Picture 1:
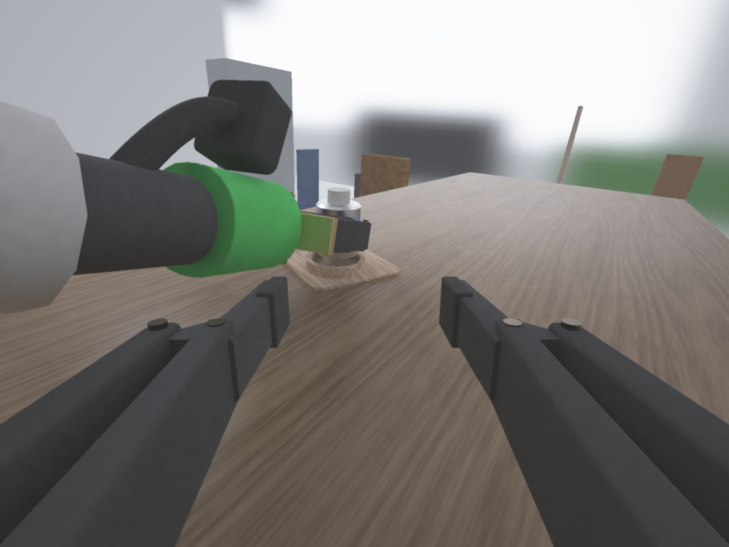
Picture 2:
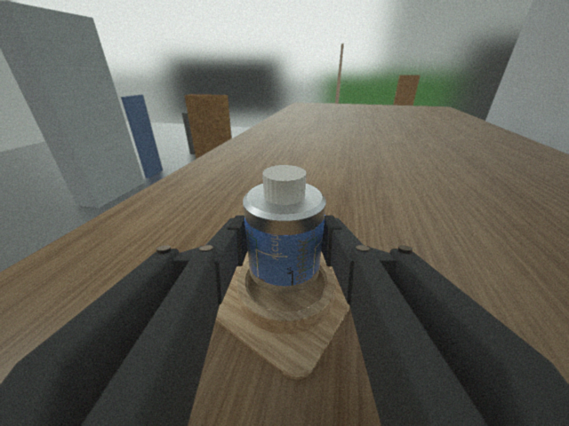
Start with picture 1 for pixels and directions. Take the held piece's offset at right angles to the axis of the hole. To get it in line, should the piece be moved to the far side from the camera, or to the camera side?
To the camera side, 5.2 mm.

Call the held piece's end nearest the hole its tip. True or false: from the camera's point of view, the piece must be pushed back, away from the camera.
False

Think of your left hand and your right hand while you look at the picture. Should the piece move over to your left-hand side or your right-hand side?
It should move over to the left-hand side.

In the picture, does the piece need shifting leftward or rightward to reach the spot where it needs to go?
It needs shifting leftward.

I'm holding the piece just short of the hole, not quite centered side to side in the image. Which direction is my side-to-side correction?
Leftward.
